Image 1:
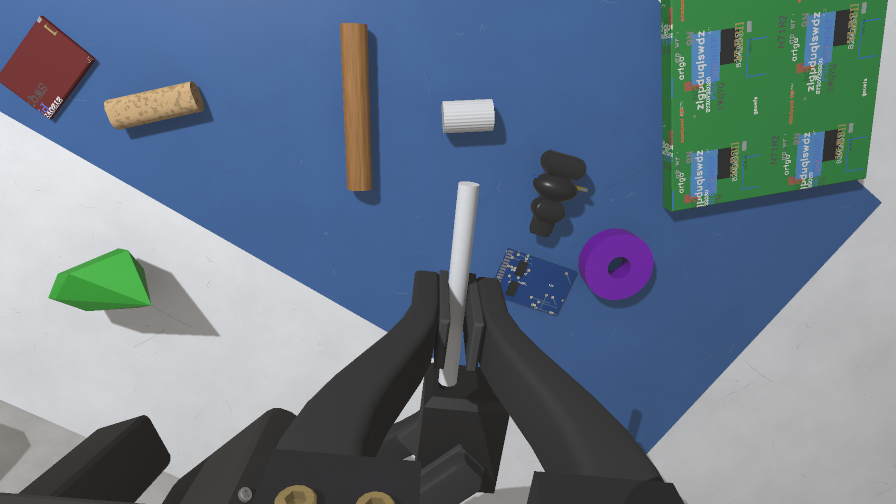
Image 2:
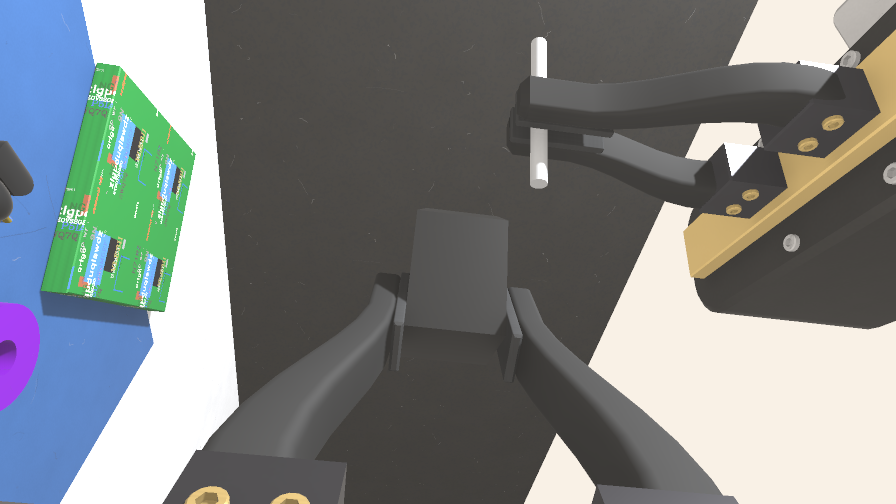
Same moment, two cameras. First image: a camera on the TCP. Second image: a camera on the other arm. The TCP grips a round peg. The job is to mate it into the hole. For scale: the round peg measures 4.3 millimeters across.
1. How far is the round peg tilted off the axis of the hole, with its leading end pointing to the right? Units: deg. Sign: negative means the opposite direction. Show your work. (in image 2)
Leading end at (538,183)
30 mm back along its center line: (538,91)
If it were straight, that would be at (537,93)
The difference has a component of 0.8 px to the right
At about 3.71 px/mm, that's 0.8 / 3.71 = 0.2 mm
Its rear end leans asin(0.2 / 30) = 0° that way
So: 0

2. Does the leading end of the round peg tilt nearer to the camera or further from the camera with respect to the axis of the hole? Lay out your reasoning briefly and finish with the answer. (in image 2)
Leading end at (538,183)
30 mm back along its center line: (538,91)
If it were straight, that would be at (537,93)
The difference has a component of 2.5 px nearer to the camera
At about 2.71 px/mm, that's 2.5 / 2.71 = 0.9 mm
Its rear end leans asin(0.9 / 30) = 2° that way, so its leading end points further from the camera
So: further

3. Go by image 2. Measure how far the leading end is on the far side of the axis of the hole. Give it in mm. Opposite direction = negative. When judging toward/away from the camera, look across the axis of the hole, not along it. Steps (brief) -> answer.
Image 2: leading end at (538,183), hole at (471,221)
Image 1: leading end at (447,381), hole at (446,385)
Let g be the gap along the axis, d the offset away from image 2's camera, and s the offset to the right in image 2
s ≈ 16.0 mm
In image 2 it looks 10.3 mm out along the axis: 0.86 g - 0.51 d + 0.04 s = 10.3
In image 1 it looks 0.1 mm across the axis (right is positive): 1.0 d - 0.1 s = 0.1
Solving: g = 12.2 mm, d = 1.7 mm
So: +1.7

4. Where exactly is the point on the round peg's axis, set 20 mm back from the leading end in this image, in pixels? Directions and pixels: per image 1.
(455,305)

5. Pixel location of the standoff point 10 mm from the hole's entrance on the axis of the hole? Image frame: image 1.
(451,354)

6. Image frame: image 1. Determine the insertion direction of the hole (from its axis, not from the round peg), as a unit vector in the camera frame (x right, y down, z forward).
[-0.12, 0.93, 0.34]

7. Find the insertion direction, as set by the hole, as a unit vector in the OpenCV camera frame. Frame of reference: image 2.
[-0.07, 0.89, -0.46]

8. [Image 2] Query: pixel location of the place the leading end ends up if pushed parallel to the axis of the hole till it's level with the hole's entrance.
(539,226)

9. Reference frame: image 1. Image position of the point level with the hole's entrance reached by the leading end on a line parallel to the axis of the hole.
(441,423)

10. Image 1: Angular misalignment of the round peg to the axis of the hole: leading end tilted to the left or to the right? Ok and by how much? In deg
2 degrees right

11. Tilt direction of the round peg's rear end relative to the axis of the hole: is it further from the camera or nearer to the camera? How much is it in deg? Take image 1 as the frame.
0 degrees
